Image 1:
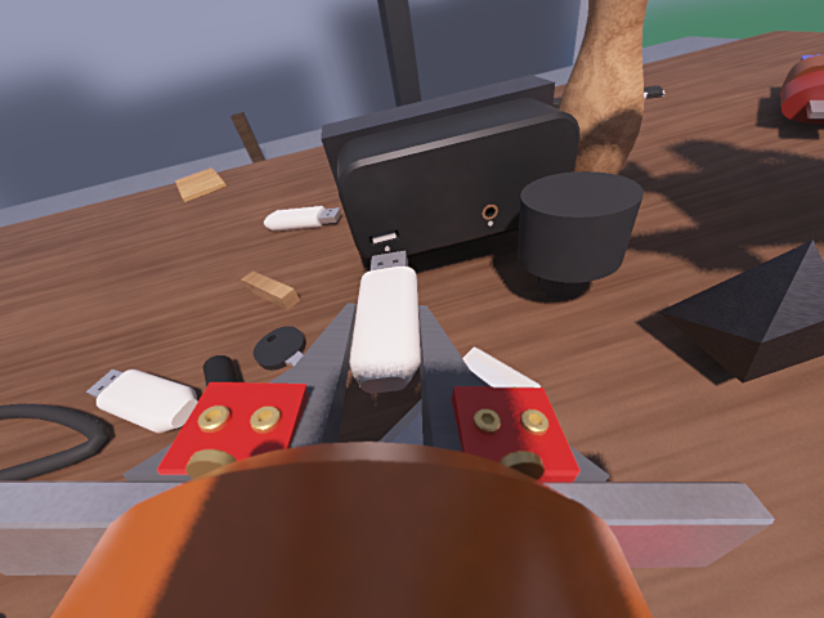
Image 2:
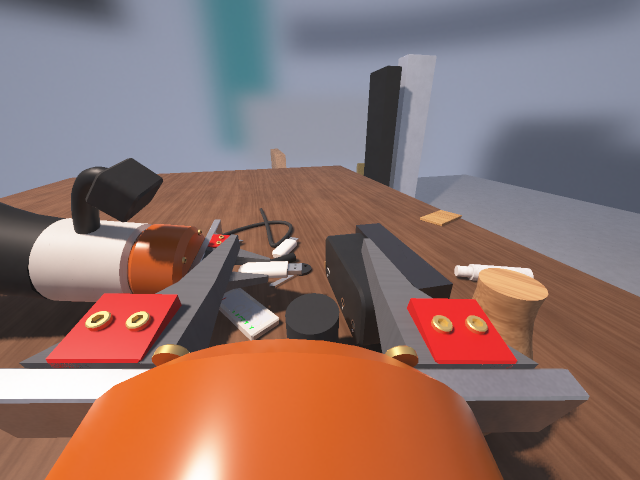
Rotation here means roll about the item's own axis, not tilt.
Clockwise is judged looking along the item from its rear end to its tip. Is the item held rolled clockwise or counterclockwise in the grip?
counterclockwise

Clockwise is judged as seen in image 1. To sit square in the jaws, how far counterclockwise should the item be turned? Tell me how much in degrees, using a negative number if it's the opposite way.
-14

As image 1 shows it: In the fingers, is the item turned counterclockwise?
yes
